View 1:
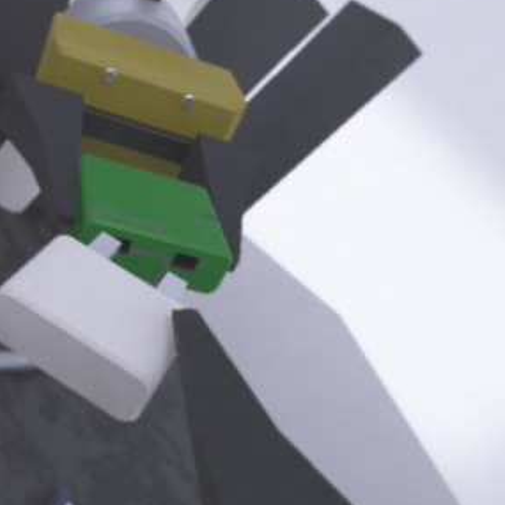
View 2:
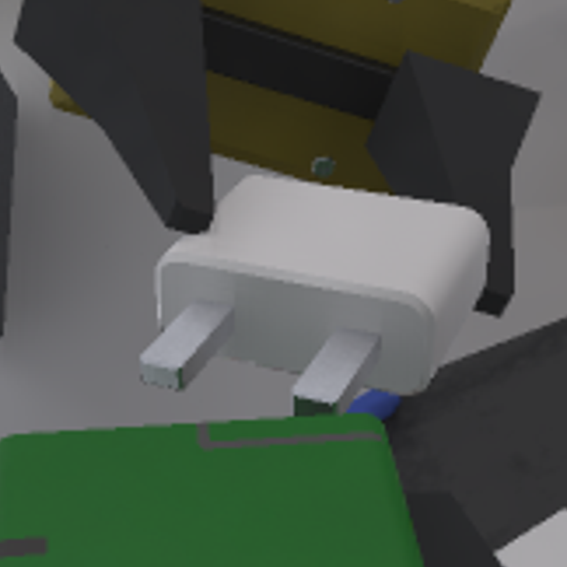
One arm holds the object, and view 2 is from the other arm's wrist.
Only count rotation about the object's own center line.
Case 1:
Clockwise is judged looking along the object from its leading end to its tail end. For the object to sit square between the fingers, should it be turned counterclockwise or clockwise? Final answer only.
Clockwise

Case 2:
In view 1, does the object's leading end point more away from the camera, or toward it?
Away

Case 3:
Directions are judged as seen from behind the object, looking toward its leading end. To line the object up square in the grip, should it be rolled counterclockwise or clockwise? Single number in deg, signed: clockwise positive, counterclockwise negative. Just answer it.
-23

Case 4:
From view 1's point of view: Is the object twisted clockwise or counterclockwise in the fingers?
Clockwise
